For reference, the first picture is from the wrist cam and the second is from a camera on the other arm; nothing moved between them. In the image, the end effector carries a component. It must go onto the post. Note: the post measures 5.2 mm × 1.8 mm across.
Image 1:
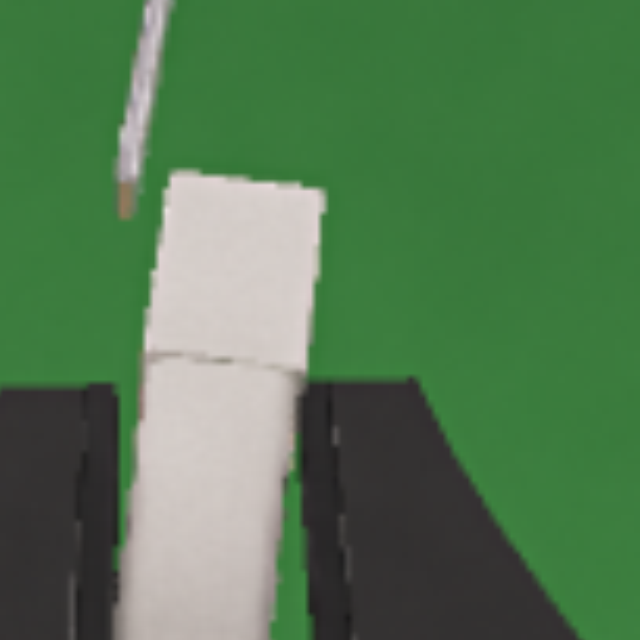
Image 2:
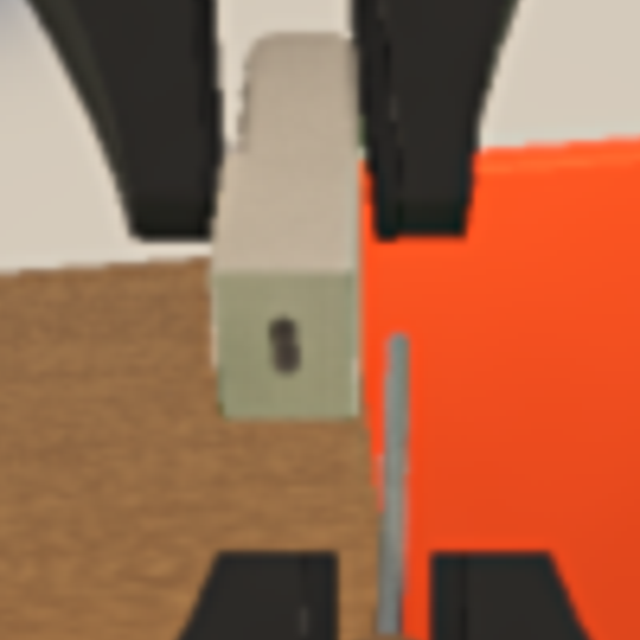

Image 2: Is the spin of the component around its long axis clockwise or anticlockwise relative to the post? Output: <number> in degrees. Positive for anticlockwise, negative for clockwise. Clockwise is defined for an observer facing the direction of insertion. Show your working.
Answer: Across its leading end, its midline runs from (213, 347) to (356, 346)
Matched to the post, that would run from (213, 346) to (356, 347)
So it's rolled about 1° clockwise
=> -1

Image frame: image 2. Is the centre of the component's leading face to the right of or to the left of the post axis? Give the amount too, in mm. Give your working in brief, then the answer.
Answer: Leading end at (284, 346), post at (398, 358)
Gap along the axis ≈ 2.4 mm
Pushed straight on, it lands at (283, 363)
Its miss has a component of 115.0 px to the left
Scale that way ≈ 12.9 px/mm
Offset = 115.0 / 12.9 = 8.9 mm
=> Left, 8.9 mm

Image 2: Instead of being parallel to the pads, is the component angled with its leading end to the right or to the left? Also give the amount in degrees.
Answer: Left, 7 deg

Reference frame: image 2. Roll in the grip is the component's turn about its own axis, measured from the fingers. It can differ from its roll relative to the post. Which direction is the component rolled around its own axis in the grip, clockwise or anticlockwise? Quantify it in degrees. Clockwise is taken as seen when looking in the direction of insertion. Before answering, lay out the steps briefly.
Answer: Across its leading end, its midline runs from (213, 347) to (356, 346)
Square in the fingers, that would run from (213, 342) to (356, 351)
So it's rolled about 5° clockwise
=> Clockwise, 5 deg

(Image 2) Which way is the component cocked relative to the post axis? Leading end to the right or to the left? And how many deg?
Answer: Right, 1 deg
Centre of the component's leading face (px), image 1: (239, 243)
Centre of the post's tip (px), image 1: (124, 200)
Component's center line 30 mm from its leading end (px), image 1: (197, 581)
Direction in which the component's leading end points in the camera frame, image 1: [0.11, -0.79, 0.61]
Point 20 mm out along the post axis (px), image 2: (403, 225)
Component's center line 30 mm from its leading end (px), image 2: (301, 148)
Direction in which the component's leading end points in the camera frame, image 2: [-0.02, 0.68, -0.73]
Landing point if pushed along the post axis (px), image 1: (242, 219)

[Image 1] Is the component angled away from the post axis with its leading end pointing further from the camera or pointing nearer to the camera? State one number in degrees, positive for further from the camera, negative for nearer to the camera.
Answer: 2

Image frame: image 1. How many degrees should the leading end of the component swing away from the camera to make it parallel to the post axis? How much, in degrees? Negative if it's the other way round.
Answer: -2
